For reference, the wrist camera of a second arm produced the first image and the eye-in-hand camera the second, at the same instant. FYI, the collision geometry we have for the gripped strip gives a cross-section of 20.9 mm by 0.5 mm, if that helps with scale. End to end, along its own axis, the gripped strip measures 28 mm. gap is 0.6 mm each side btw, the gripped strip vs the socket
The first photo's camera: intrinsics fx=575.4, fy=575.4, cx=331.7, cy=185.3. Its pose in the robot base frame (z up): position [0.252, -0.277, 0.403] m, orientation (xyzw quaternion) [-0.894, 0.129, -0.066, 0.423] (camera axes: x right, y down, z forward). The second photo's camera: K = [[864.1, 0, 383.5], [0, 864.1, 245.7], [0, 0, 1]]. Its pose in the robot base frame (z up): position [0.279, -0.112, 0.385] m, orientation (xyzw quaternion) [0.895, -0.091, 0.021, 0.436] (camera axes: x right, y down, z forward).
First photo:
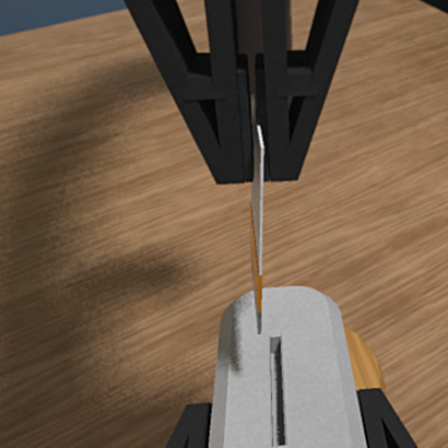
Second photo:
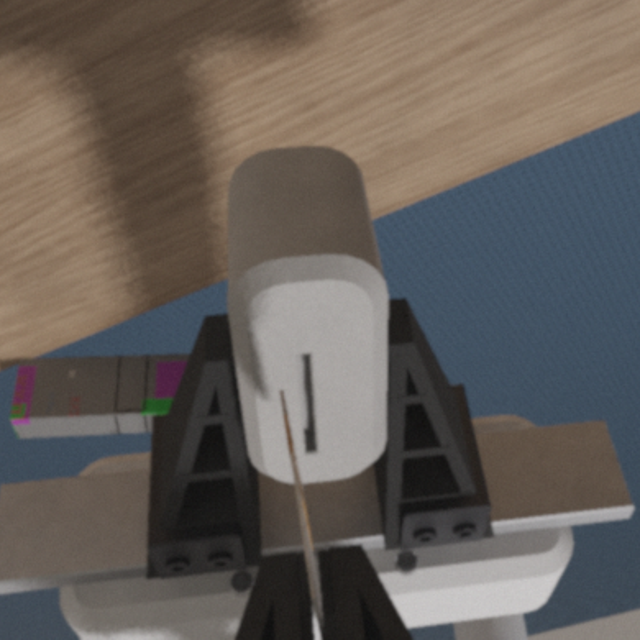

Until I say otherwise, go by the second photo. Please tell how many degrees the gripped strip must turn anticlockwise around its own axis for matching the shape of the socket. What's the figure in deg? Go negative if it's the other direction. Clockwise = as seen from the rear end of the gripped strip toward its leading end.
-3.7
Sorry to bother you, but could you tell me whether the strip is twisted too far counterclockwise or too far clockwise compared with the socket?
Counterclockwise
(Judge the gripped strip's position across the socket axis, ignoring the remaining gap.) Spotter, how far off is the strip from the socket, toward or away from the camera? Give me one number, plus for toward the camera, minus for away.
+7.6 mm
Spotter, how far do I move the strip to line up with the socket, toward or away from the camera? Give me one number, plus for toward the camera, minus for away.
-7.6 mm
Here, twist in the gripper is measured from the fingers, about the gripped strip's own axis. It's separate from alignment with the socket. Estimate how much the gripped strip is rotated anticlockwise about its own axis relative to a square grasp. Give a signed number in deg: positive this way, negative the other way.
3.7
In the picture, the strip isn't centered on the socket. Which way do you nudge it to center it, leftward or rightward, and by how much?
Rightward, 2.6 mm
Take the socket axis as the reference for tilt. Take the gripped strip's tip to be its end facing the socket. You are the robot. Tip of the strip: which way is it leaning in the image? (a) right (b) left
b
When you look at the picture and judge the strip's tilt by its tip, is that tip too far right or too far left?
The tip is too far left.
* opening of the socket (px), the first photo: (276, 383)
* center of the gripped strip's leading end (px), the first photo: (255, 289)
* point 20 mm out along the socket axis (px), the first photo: (270, 277)
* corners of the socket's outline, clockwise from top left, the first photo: (269, 335), (280, 335), (285, 443), (272, 444)
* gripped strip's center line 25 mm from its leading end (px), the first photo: (256, 141)
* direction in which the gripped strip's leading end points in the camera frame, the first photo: [-0.07, 0.90, 0.44]
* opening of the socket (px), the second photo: (307, 406)
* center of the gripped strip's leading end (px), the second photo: (291, 442)
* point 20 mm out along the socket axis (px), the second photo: (318, 521)
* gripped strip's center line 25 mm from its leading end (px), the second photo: (319, 617)
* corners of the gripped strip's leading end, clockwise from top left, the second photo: (279, 392), (283, 391), (302, 486), (299, 487)
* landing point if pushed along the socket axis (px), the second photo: (287, 373)
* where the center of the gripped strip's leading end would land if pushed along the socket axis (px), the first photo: (259, 350)
